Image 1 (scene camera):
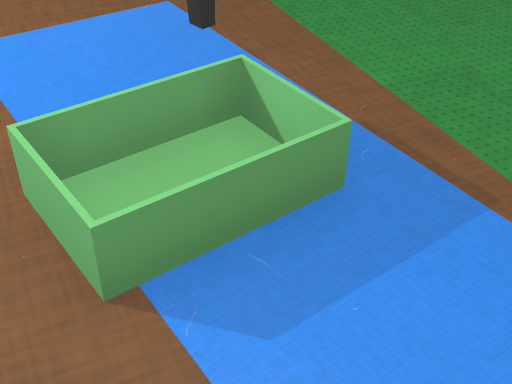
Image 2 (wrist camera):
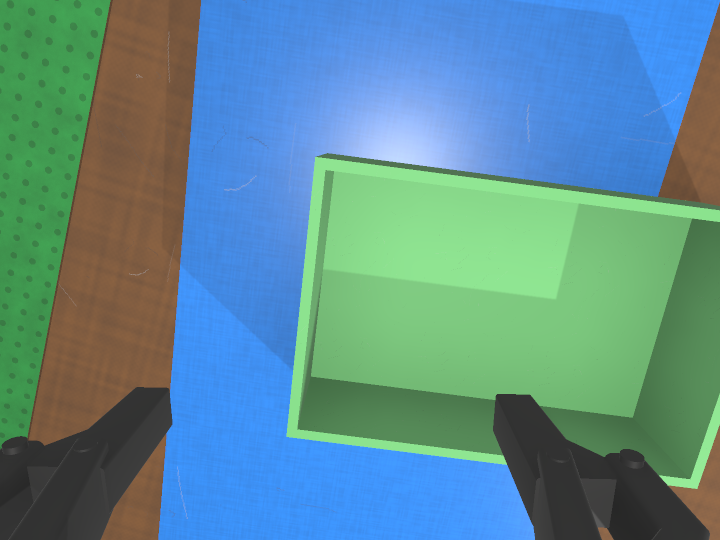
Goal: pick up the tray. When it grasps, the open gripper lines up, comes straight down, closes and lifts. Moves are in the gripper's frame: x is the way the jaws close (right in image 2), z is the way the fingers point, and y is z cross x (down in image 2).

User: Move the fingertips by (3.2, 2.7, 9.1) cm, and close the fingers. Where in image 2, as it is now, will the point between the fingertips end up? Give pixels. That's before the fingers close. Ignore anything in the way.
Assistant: (417, 361)

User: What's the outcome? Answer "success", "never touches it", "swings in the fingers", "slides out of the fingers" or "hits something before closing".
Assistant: hits something before closing
